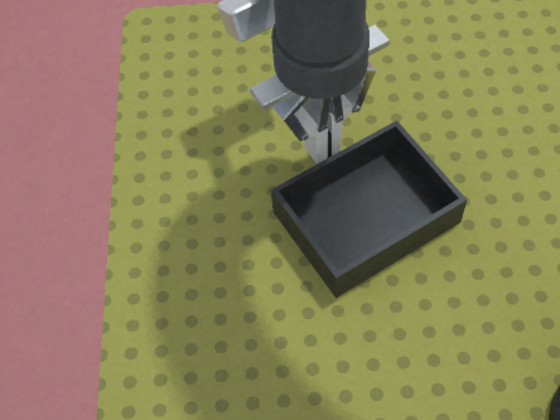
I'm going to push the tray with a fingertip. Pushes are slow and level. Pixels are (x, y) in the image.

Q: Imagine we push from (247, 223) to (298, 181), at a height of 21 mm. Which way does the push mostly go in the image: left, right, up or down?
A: right

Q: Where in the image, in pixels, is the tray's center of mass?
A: (367, 209)

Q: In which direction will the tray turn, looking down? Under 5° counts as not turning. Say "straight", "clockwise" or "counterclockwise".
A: clockwise
